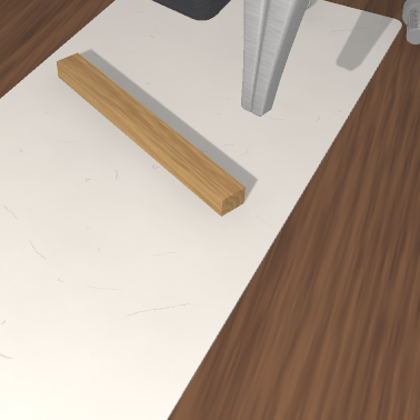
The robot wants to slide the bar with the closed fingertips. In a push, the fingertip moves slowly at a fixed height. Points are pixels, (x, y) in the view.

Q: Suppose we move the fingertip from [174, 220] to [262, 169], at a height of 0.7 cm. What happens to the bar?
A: It slides, and turns counterclockwise by about 25° (seen from above).

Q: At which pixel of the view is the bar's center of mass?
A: [142, 126]

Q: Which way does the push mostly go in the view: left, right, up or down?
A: right
